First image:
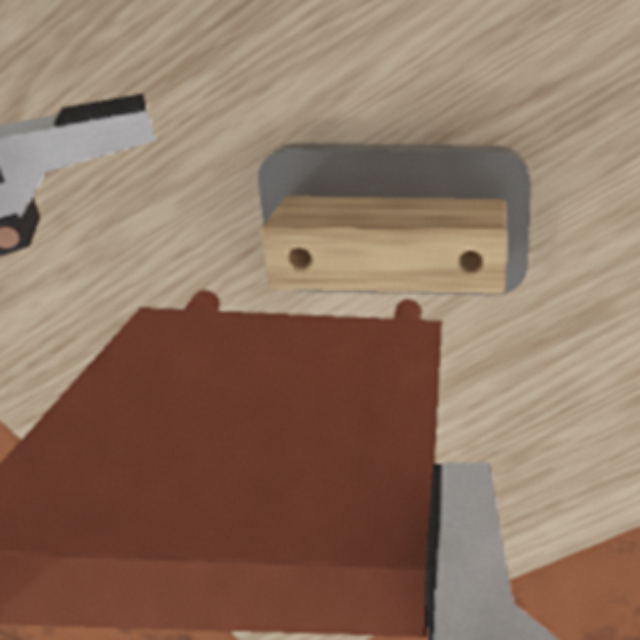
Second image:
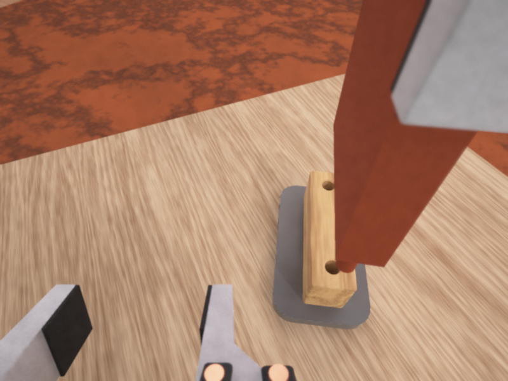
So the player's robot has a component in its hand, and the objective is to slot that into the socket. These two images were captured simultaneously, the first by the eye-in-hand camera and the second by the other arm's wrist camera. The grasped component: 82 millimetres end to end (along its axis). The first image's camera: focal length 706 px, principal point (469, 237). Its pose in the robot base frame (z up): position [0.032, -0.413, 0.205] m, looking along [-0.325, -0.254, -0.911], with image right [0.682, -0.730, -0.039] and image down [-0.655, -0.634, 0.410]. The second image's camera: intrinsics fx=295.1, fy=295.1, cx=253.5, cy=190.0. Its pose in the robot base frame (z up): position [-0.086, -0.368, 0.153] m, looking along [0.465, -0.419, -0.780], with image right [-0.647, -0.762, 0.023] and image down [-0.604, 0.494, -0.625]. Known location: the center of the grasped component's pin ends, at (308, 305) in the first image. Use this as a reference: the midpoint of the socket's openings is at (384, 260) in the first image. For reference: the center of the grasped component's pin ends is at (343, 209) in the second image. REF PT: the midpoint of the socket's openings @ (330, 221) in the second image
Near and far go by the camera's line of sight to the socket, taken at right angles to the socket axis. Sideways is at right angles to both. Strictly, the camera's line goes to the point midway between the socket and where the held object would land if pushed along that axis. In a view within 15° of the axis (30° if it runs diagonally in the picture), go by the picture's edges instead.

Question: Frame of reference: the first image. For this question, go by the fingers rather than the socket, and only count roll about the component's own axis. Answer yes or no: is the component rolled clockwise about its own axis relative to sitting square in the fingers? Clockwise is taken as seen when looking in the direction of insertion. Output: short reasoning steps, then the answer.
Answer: Across its tip, its midline runs from (193, 300) to (421, 310)
Square in the fingers, that would run from (194, 305) to (421, 304)
So it's rolled about 3° clockwise
Final answer: Yes
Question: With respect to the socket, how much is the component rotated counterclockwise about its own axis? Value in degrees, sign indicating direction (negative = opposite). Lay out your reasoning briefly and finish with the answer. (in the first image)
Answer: Across its tip, its midline runs from (193, 300) to (421, 310)
Matched to the socket, that would run from (194, 305) to (421, 304)
So it's rolled about 3° clockwise
Final answer: -3
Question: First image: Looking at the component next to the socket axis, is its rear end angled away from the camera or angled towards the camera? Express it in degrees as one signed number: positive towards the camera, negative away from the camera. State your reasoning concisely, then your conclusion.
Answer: If it were straight, the component would be seen about 33° from end-on
It's seen about 30° from end-on
Its rear end leans 33 - 30 = 3° towards the camera, so its tip points away from the camera
Final answer: +3
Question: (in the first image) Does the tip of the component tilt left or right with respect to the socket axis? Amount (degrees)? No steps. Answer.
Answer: Left, 2 degrees
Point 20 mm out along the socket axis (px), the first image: (372, 295)
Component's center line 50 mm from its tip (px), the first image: (250, 441)
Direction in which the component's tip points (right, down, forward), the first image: [-0.01, -0.38, 0.92]
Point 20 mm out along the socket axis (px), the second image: (340, 197)
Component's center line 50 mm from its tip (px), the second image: (385, 91)
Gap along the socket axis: 29.5 mm
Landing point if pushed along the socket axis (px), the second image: (326, 245)
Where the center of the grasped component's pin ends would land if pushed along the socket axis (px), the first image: (334, 252)
